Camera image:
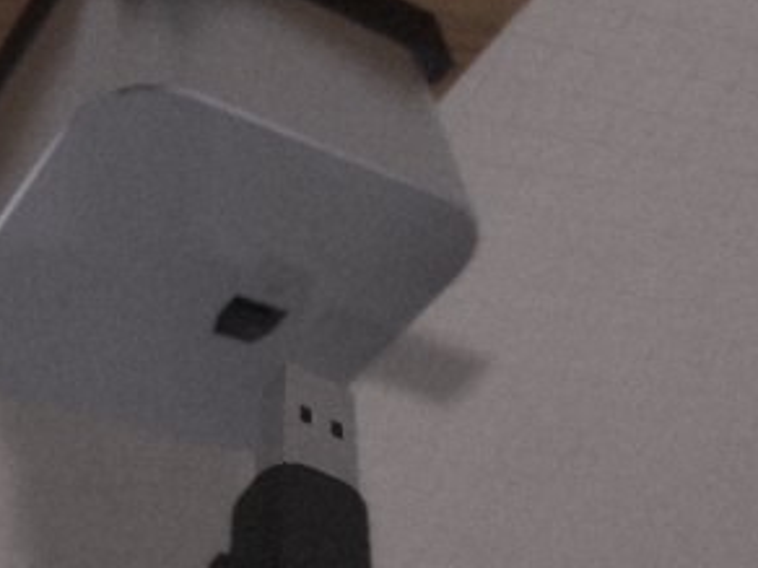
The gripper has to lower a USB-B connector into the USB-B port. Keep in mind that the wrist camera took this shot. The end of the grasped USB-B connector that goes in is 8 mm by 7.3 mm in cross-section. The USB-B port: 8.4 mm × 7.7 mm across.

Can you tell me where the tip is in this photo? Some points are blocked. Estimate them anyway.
[300, 397]
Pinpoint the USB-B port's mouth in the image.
[247, 320]
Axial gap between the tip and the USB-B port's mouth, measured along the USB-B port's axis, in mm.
24.9 mm
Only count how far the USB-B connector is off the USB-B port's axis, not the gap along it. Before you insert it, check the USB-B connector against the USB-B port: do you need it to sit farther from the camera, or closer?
Farther
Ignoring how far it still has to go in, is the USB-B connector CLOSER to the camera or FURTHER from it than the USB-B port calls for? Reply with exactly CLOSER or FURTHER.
CLOSER
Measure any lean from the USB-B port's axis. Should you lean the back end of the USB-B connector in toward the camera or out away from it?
away
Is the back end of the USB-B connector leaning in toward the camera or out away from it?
toward
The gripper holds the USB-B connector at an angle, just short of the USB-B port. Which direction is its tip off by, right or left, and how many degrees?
Right, 7 degrees
